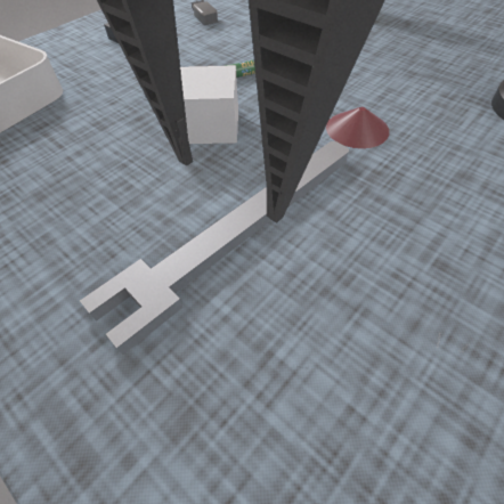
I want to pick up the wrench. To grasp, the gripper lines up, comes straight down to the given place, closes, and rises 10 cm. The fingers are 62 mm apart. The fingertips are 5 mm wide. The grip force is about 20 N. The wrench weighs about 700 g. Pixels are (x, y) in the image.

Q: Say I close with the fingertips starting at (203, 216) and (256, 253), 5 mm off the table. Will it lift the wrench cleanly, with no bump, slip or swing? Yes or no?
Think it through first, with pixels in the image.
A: Way in: clear.
The fingers overlap it by 9 mm from their tips.
Width at the pads: 22 mm
Once gripped, the pads press on it head-on.
Weight: about 700 g
Center of mass: (230, 231), 2 mm horizontally from the middle of where it's gripped
The pads can hold that.
Answer: Yes
